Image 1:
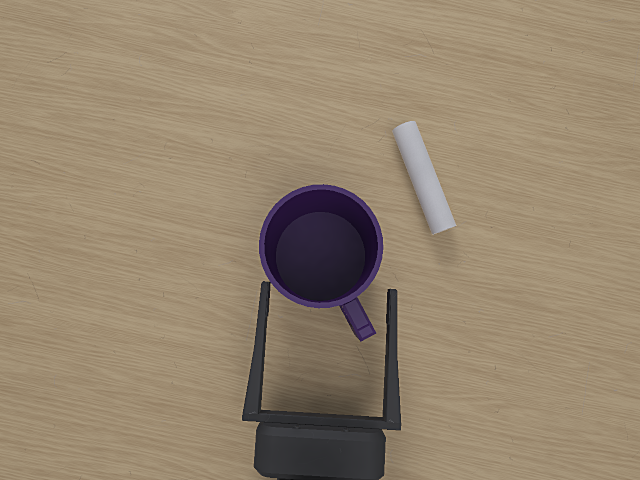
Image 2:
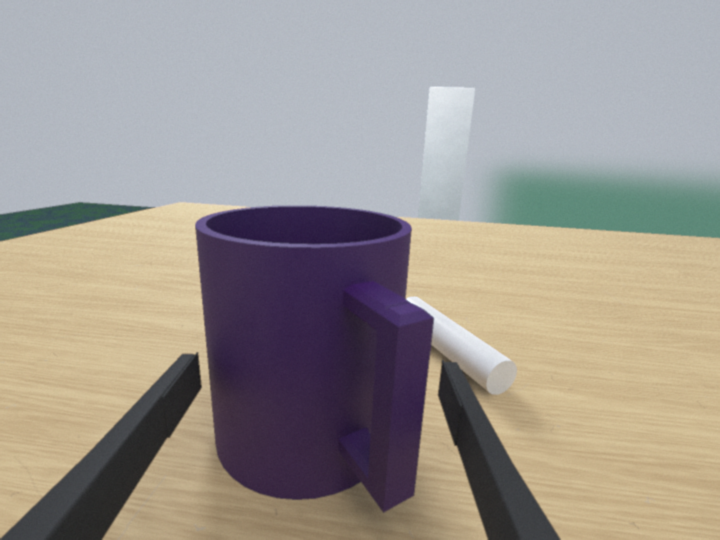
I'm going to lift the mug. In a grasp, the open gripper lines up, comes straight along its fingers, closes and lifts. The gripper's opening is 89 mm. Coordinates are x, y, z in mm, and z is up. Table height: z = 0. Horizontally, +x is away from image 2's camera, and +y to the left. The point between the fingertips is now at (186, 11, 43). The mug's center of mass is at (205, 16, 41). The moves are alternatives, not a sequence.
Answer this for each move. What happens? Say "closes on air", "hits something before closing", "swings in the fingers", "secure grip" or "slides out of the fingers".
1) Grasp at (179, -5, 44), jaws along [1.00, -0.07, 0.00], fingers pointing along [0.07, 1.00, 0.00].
hits something before closing
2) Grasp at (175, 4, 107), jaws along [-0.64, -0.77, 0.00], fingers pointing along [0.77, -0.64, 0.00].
closes on air
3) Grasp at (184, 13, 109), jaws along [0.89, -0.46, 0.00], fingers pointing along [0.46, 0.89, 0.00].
closes on air
